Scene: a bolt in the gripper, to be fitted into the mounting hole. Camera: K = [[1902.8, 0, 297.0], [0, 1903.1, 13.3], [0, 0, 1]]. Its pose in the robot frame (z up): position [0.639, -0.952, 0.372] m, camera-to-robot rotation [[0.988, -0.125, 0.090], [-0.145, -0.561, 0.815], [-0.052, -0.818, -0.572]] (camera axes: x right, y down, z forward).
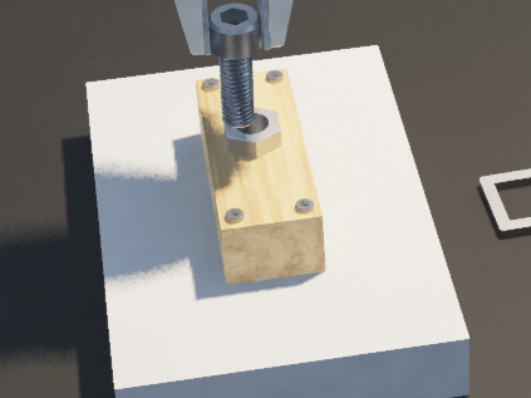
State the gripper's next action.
Swing the bolt's rear end 2 degrees left, pivoting on its tip. Shift the bolt 4.8 mm right and 6.7 mm away from the camera. Then push it straight in.

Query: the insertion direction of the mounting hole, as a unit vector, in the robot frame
[0.00, 0.00, -1.00]

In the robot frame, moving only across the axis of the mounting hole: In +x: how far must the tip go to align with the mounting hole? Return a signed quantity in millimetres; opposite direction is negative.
5.2

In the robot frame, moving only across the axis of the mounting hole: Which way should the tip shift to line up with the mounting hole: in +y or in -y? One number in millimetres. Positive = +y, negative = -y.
6.3

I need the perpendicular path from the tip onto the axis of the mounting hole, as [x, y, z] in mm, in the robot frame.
[5.2, 6.3, 0.0]

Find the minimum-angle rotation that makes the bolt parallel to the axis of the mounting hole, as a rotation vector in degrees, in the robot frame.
[0, -2, 0]
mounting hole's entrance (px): (251, 123)
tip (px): (238, 118)
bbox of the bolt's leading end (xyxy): [222, 109, 254, 128]
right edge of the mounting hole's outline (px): (268, 122)
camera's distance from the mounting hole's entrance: 69.4 cm
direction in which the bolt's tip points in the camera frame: [0.01, 0.82, 0.57]

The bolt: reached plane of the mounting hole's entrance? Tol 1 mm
no
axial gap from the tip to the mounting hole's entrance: 7.8 mm
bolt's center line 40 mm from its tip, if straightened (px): (230, 28)
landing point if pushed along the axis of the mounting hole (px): (239, 136)
